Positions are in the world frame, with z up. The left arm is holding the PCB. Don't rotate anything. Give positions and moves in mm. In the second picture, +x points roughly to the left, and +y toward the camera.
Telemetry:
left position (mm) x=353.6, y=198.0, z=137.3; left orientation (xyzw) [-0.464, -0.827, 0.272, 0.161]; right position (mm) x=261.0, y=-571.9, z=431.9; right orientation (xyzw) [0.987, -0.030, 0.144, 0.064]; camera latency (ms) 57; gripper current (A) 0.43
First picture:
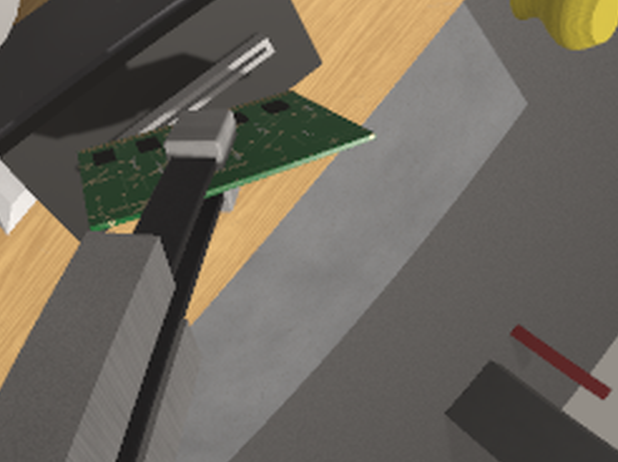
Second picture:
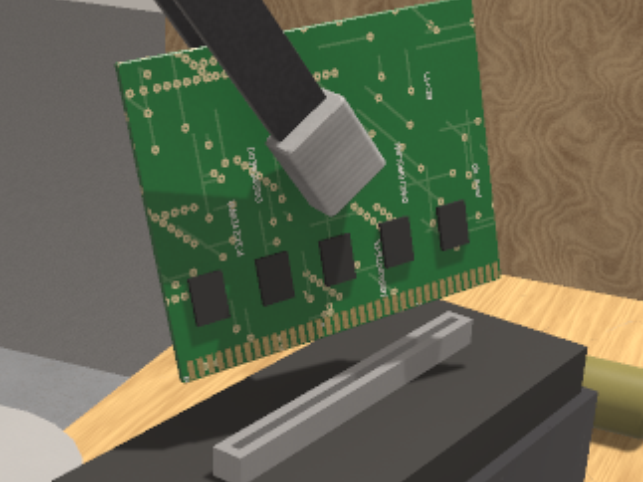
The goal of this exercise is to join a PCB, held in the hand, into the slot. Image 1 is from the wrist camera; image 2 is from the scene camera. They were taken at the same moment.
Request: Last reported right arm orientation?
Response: [0.987, -0.030, 0.144, 0.064]
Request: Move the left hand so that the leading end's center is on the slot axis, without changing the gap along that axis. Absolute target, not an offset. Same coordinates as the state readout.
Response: x=352.1, y=198.7, z=137.3
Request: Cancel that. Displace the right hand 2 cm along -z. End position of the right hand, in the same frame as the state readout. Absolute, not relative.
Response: x=261.0, y=-571.9, z=411.9
